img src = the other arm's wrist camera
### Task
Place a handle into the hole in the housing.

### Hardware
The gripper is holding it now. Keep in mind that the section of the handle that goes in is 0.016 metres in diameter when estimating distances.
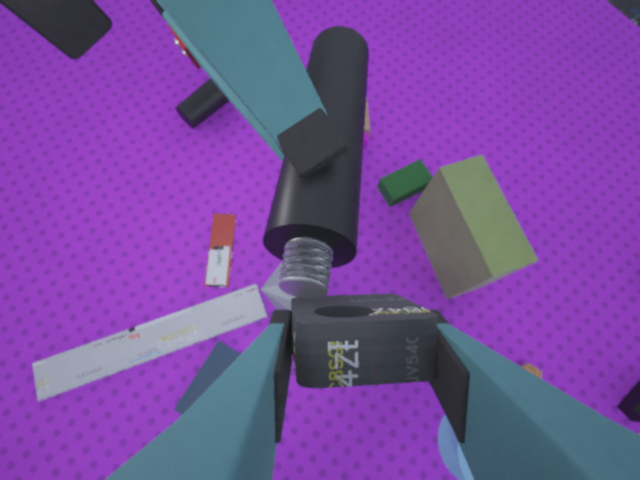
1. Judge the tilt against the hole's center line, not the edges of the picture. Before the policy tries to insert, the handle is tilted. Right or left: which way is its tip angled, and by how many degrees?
Left, 8.1 degrees

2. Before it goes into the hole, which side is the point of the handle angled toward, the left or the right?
It's angled toward the left.

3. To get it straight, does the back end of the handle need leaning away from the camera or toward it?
Toward the camera

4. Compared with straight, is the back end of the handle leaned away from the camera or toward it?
Away from the camera

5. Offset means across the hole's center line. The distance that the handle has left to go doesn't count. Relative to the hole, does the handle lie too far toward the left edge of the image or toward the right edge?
It lies too far toward the left edge.

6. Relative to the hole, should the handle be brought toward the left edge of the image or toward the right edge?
It should be brought toward the right edge.

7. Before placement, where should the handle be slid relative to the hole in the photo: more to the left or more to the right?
It should be slid more to the right.

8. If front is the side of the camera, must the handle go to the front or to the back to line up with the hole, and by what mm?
To the front, 9.8 mm.

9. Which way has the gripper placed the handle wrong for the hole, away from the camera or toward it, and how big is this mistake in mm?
Away from the camera, 9.8 mm.

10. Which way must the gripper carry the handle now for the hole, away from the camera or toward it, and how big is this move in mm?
Toward the camera, 9.8 mm.
